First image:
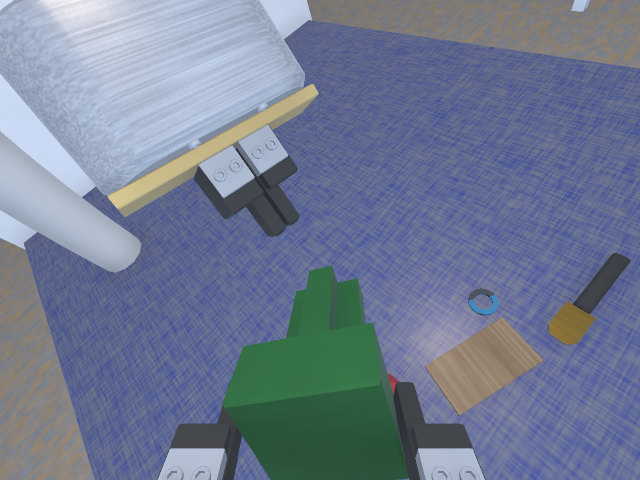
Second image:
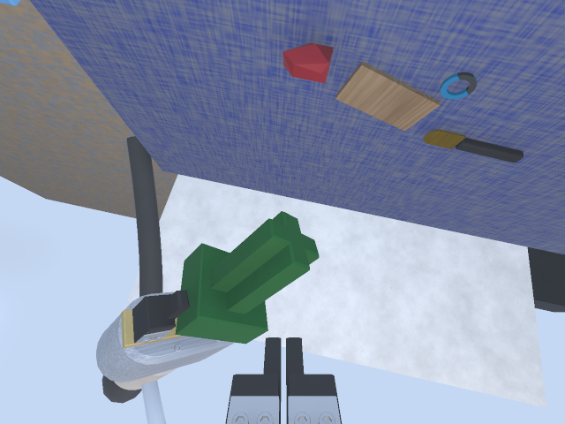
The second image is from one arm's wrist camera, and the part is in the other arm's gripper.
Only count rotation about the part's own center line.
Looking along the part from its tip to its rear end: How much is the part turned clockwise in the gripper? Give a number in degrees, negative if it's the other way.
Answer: 16
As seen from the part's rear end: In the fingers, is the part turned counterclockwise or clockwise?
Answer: Counterclockwise
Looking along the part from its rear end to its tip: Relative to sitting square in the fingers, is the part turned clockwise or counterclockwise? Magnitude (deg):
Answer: 16° counterclockwise
